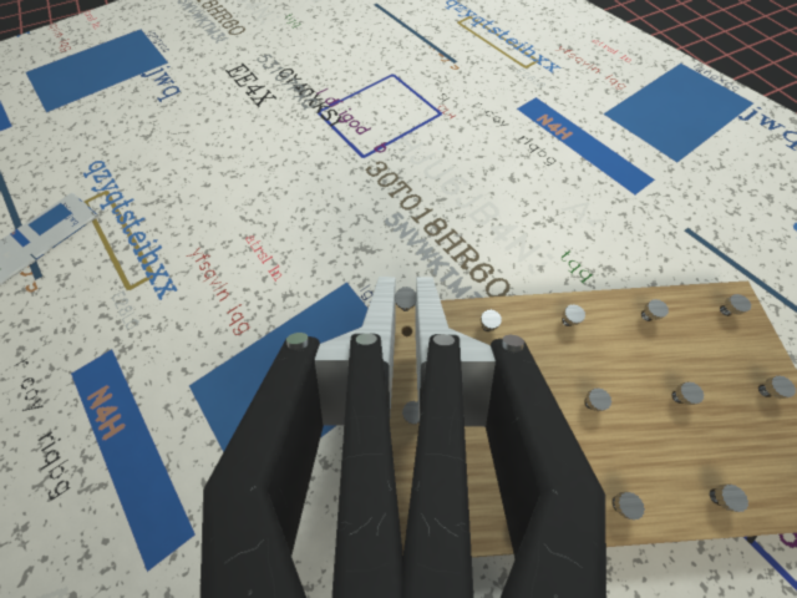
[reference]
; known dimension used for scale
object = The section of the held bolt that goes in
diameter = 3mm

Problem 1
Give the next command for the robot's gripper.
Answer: Tilt the held bolt's rear end 13.3° further from the camera, pivoting on its lower end. Move the held bolt 5.3 mm nearer to the camera. Then push it straight in.
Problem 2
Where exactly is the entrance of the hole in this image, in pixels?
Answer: [406, 331]
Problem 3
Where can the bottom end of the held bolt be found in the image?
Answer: [405, 307]
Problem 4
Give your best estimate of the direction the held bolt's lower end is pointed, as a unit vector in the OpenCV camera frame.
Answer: [0.00, 0.21, 0.98]
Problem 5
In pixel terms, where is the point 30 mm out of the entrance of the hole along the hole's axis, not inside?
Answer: [406, 295]
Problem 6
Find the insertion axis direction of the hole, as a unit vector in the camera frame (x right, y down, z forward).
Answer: [0.01, 0.43, 0.90]
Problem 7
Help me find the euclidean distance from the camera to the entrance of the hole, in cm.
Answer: 13.8 cm
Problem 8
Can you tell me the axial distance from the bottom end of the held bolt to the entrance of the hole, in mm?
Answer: 9.6
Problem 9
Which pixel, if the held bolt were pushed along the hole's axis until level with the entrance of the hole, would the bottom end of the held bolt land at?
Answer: [405, 318]
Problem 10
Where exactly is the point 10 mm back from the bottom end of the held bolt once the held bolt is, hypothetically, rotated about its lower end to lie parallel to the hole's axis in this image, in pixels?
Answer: [405, 295]
